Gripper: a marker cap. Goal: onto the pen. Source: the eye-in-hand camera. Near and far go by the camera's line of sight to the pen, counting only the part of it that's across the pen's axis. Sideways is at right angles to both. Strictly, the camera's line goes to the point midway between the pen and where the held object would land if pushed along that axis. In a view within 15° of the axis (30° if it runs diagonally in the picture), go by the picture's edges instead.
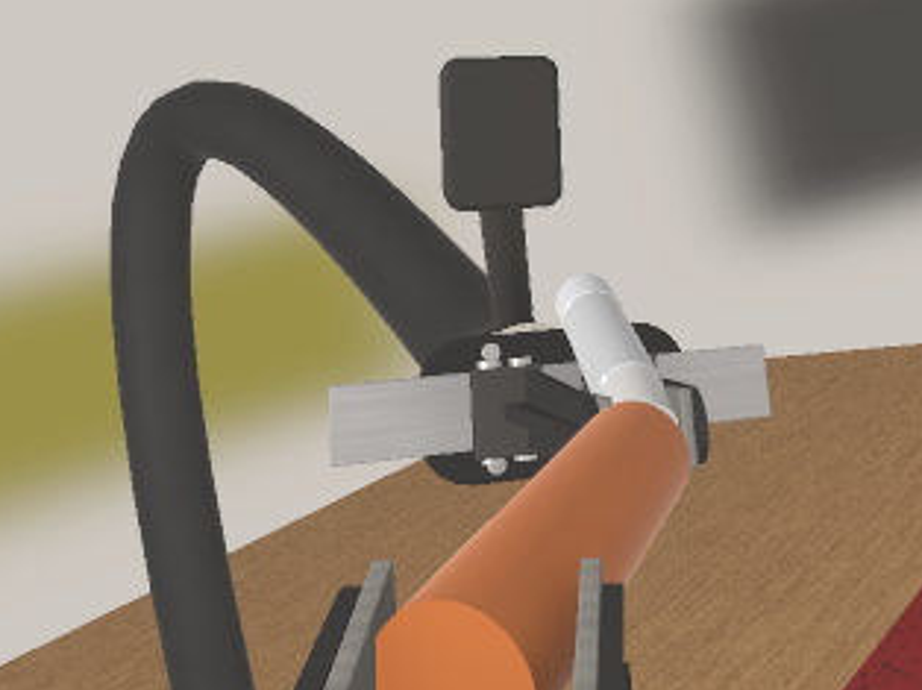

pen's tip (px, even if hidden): x=661, y=460
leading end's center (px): x=636, y=456
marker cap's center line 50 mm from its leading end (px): x=486, y=646
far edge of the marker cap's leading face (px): x=652, y=511
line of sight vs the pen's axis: 33°
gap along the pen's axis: 0.006 m
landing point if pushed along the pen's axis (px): x=626, y=435
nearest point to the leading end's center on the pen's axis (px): x=672, y=482
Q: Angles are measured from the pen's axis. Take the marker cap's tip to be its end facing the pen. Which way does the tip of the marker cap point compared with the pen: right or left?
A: Right
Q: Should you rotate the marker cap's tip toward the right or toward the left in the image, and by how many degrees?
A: Toward the left, 23°
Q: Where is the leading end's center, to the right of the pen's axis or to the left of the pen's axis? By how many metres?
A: left, 0.003 m
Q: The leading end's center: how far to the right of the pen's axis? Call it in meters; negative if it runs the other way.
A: -0.003
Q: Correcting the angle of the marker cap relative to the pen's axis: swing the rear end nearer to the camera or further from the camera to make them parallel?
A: further
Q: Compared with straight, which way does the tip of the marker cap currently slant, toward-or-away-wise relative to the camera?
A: Away from the camera
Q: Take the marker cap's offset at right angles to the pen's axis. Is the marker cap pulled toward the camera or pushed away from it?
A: pulled
